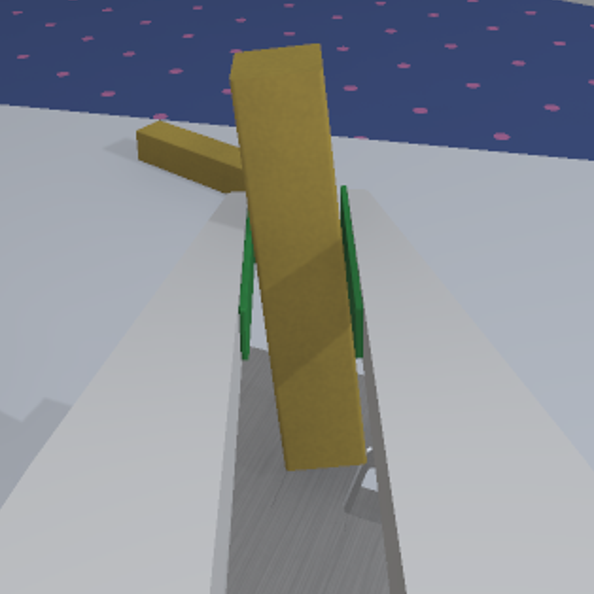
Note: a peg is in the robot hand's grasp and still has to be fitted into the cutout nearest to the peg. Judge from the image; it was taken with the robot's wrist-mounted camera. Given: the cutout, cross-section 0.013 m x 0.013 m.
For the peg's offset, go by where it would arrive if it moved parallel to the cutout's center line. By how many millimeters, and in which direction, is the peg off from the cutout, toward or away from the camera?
5.6 mm away from the camera
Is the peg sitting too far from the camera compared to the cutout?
Yes
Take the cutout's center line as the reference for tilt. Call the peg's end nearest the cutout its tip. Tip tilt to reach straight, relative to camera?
1.5° away from the camera.
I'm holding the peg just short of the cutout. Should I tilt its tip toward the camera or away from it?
Away from the camera.
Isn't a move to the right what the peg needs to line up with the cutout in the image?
Yes
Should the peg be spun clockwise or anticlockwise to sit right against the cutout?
clockwise
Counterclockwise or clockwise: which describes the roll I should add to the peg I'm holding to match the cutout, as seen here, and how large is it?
Clockwise, 22.4°.
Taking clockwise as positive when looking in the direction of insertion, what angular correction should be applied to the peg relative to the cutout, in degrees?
22.4°
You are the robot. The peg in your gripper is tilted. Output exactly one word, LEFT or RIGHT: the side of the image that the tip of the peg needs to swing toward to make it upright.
LEFT
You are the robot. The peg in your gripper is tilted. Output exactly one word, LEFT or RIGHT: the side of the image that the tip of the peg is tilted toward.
RIGHT
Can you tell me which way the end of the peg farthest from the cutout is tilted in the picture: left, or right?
Left
